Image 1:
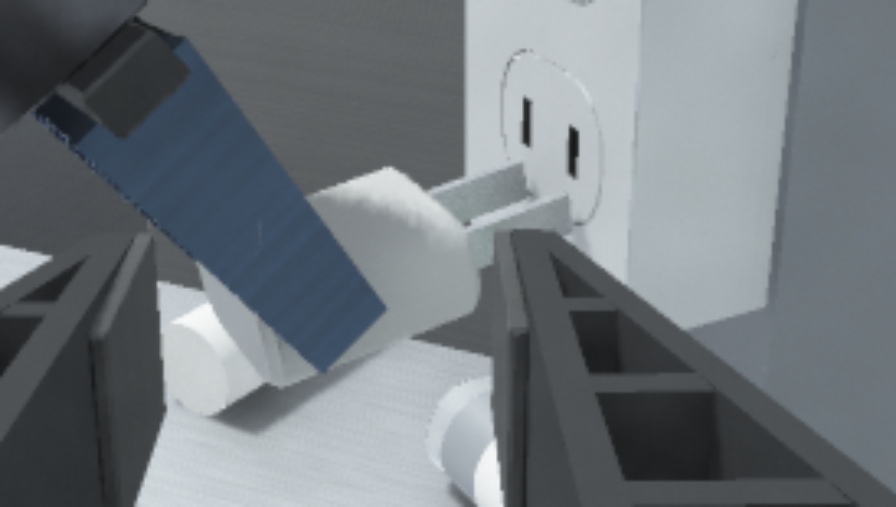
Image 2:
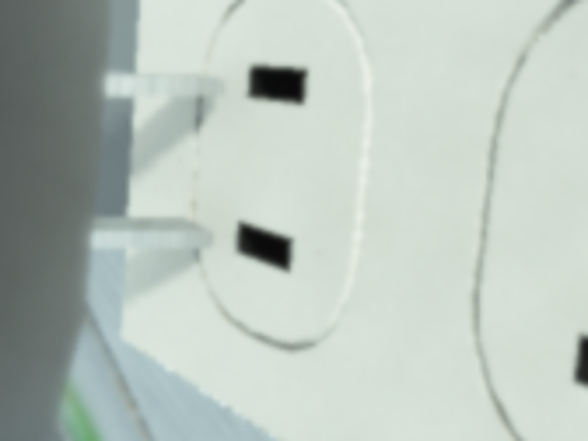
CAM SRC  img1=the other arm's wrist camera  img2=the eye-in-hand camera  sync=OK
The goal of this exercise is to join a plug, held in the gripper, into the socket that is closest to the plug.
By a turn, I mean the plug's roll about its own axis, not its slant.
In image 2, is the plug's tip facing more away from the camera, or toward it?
away

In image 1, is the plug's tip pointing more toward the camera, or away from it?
away

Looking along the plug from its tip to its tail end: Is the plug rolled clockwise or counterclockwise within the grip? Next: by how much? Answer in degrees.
11° counterclockwise

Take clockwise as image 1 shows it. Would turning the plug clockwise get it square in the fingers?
no

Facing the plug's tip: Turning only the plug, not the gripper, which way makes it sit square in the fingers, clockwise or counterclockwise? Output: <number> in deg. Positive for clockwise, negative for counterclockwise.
11

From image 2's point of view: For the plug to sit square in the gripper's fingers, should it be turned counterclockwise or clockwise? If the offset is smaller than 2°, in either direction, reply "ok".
counterclockwise
